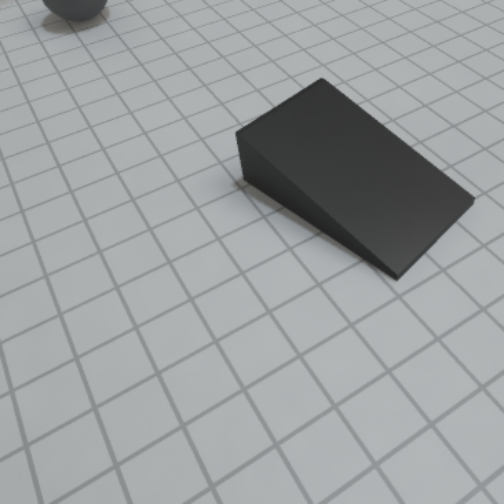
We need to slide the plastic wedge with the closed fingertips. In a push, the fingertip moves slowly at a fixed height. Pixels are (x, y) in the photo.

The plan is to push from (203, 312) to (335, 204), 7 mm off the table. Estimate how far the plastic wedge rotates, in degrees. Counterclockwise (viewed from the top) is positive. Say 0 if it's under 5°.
20
